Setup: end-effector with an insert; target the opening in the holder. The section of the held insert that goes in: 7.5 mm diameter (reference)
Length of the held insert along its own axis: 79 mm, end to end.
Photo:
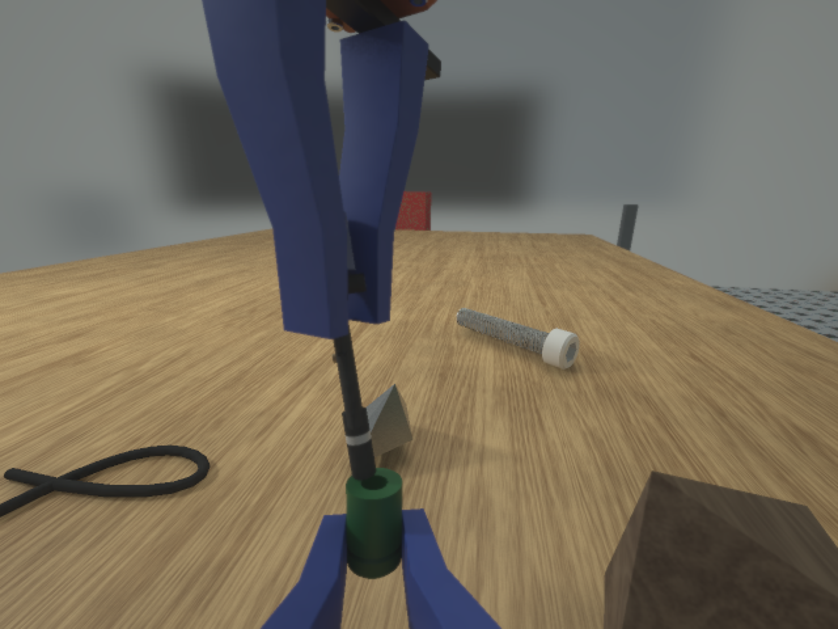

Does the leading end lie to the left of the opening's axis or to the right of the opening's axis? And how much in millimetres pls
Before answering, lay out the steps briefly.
Leading end at [364, 473], opening at [374, 482]
Gap along the axis ≈ 0.7 mm
Pushed straight in, it lands at [364, 475]
Its miss has a component of 10.0 px left
Scale that way ≈ 3.33 px/mm
Offset = 10.0 / 3.33 = 3.0 mm
=> 3.0 mm left
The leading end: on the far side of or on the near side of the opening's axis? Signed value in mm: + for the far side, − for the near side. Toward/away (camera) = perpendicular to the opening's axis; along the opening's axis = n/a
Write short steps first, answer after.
Leading end at [364, 473], opening at [374, 482]
Gap along the axis ≈ 0.7 mm
Pushed straight in, it lands at [364, 475]
Its miss has a component of 7.2 px to the far side
Scale that way ≈ 1.82 px/mm
Offset = 7.2 / 1.82 = 4.0 mm
=> 4.0
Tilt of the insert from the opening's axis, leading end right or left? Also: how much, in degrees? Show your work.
Leading end at [364, 473]
30 mm back along its center line: [348, 379]
If it were straight, that would be at [363, 378]
The difference has a component of 15.0 px left
At about 3.38 px/mm, that's 15.0 / 3.38 = 4.4 mm
Its rear end leans asin(4.4 / 30) = 8° that way, so its leading end points right
=> 8 degrees right
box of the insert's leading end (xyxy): [352, 467, 376, 480]
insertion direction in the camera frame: [-0.01, 0.99, 0.11]
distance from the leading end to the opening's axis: 5.0 mm
